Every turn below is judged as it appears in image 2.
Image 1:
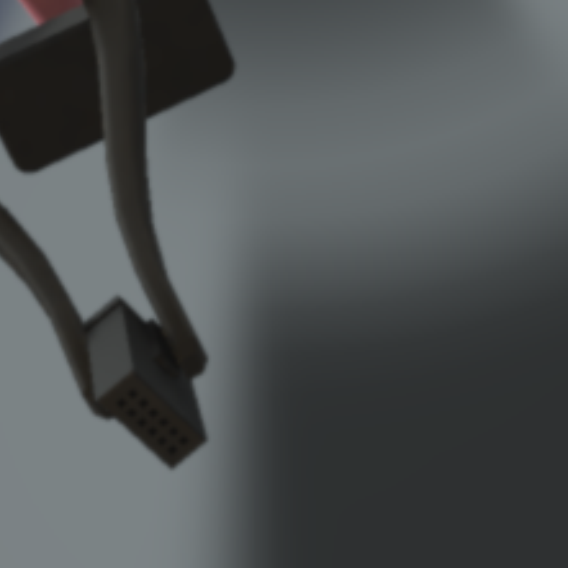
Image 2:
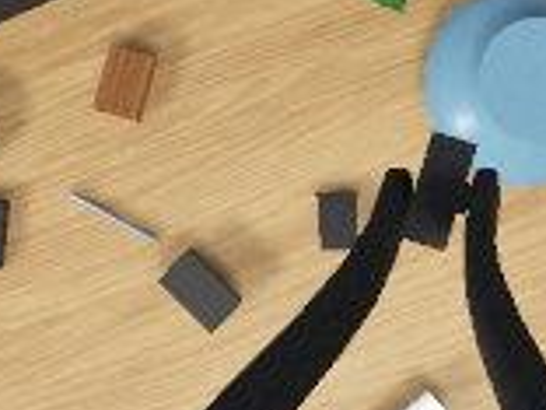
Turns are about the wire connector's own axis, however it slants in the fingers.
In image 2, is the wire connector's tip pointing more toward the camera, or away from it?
away
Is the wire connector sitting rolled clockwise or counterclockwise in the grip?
clockwise
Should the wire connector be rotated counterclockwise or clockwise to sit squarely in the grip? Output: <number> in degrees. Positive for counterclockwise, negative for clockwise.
17
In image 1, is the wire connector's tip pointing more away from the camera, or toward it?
toward
